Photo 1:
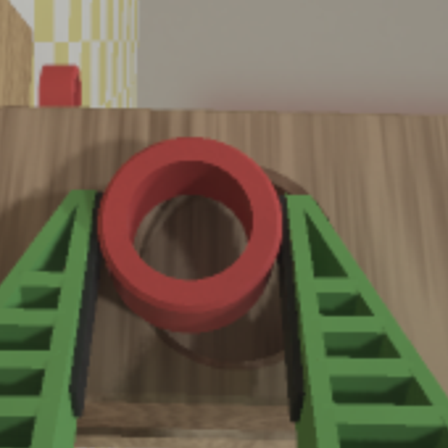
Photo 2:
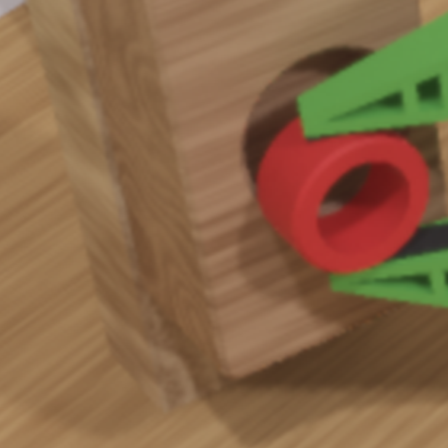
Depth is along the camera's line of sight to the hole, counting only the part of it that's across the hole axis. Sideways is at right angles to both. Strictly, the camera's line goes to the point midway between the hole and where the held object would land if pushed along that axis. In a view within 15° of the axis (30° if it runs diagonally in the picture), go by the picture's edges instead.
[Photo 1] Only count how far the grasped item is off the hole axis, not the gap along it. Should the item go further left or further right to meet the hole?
right
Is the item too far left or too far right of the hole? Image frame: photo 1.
left
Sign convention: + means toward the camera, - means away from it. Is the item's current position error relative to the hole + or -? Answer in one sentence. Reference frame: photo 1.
The error is -.
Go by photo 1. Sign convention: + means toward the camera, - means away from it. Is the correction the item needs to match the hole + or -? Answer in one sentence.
The correction is +.
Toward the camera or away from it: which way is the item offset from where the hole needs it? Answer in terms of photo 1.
Away
